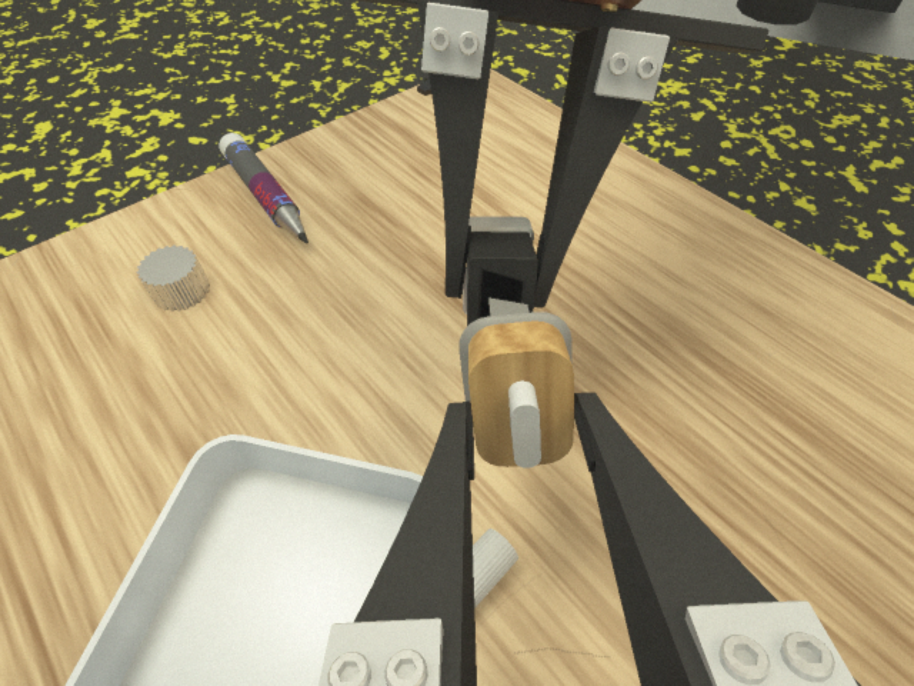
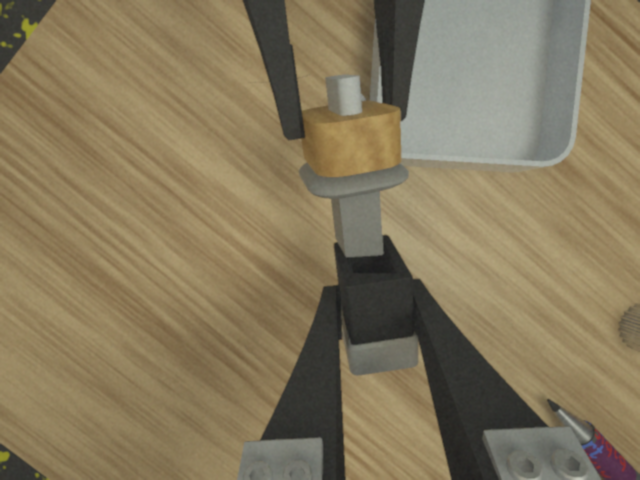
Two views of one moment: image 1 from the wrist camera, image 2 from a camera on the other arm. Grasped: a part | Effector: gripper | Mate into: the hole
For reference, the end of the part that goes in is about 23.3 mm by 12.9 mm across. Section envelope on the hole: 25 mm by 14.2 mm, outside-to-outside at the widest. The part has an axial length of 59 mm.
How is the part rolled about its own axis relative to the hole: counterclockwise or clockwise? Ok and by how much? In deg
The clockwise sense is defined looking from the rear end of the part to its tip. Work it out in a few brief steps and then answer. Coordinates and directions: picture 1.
Across its tip, its midline runs from (492, 326) to (527, 323)
Matched to the hole, that would run from (492, 324) to (526, 324)
So it's rolled about 7° counterclockwise
Final answer: 7 degrees counterclockwise
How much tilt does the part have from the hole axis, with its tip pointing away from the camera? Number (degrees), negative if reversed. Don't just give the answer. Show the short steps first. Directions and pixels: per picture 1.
If it were straight, the part would be seen about 30° from end-on
It's seen about 30° from end-on
Its rear end leans 30 - 30 = 0°
Final answer: 0
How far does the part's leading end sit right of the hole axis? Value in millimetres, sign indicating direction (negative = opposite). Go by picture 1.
+1.9
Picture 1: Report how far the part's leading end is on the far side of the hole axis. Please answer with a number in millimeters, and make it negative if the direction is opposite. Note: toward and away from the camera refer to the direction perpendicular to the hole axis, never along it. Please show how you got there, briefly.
Picture 1: tip at (509, 324), hole at (501, 304)
Picture 2: tip at (356, 245), hole at (368, 257)
Let g be the gap along the axis, d the offset away from picture 1's camera, and s the offset to the right in picture 1
s ≈ 1.9 mm
In picture 1 it looks 7.5 mm out along the axis: 0.46 g + 0.89 d - 0.01 s = 7.5
In picture 2 it looks 5.0 mm out along the axis: 0.87 g + 0.46 d - 0.17 s = 5.0
Solving: g = 2.3 mm, d = 7.3 mm
Final answer: +7.3
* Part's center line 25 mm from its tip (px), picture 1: (515, 363)
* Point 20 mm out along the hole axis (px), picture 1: (505, 333)
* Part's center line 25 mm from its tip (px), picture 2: (350, 182)
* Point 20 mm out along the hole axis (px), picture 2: (365, 207)
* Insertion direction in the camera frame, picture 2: [0.13, 0.89, 0.44]
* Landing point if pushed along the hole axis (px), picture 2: (357, 250)
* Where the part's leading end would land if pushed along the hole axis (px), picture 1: (509, 321)
